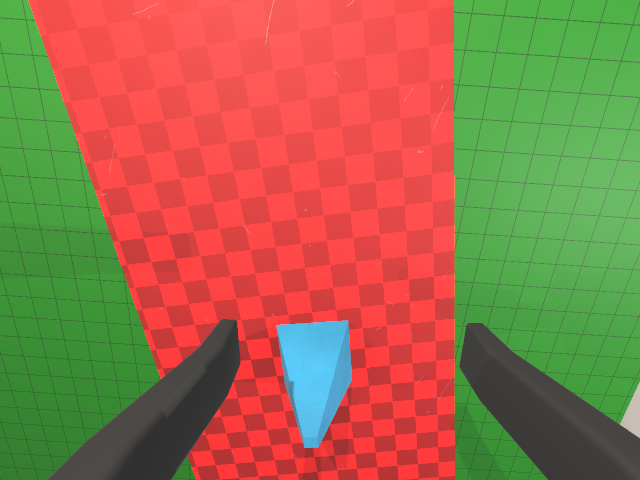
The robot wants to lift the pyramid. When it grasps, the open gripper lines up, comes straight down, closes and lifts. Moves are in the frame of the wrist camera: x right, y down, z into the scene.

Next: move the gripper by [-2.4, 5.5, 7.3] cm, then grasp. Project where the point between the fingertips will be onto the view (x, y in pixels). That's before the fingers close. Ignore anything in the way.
[299, 392]

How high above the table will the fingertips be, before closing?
4.7 cm

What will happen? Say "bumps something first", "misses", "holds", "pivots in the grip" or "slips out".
holds
